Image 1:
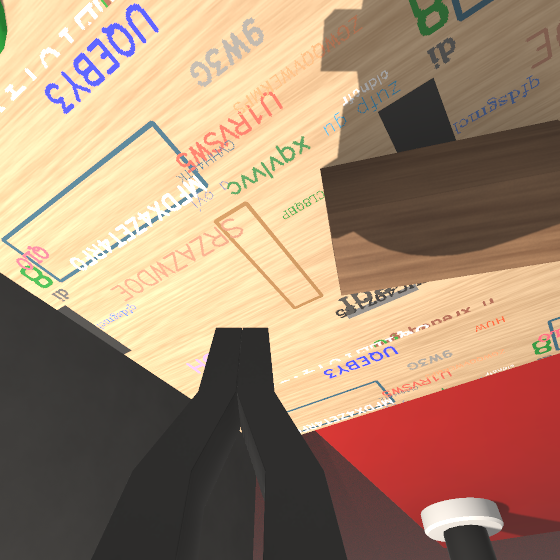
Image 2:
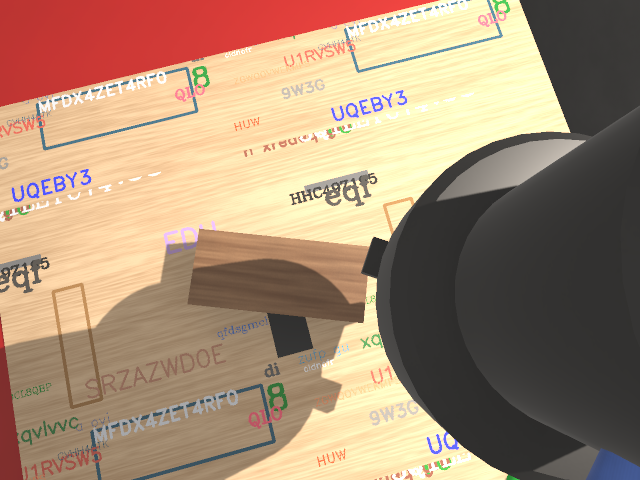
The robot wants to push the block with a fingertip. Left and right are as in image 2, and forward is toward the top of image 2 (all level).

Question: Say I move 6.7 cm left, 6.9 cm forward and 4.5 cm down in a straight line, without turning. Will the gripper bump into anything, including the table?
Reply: No
